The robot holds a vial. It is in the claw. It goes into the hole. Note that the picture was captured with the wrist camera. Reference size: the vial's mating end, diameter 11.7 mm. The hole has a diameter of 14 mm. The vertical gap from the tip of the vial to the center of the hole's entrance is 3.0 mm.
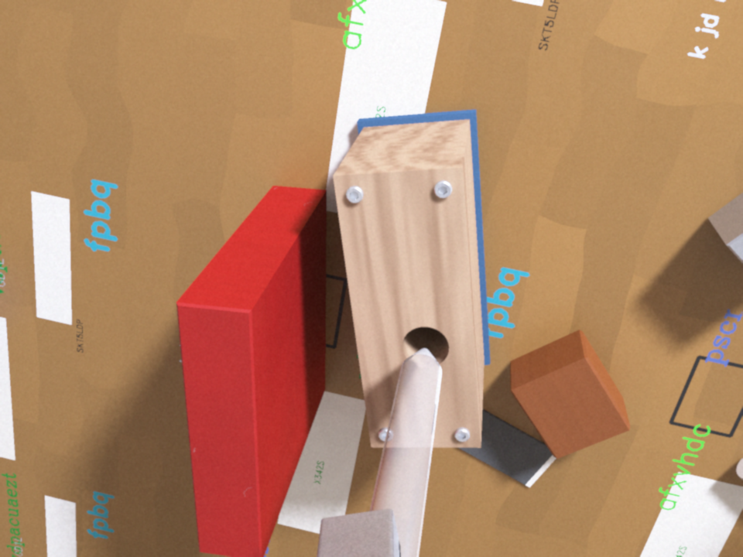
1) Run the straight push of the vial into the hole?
Yes. It's lined up and straight, so guide it straight in.
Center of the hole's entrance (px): (425, 347)
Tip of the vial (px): (424, 352)
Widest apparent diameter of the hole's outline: 47 px
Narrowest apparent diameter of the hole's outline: 40 px
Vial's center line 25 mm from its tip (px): (416, 401)
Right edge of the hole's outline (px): (448, 351)
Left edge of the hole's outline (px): (402, 343)
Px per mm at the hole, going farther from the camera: 2.9
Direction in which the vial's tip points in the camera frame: [0.15, -0.43, 0.89]
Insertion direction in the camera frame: [0.15, -0.43, 0.89]
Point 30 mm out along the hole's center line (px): (415, 405)
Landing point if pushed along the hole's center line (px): (425, 347)
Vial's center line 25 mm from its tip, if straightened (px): (416, 401)
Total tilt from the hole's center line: 0.0 deg
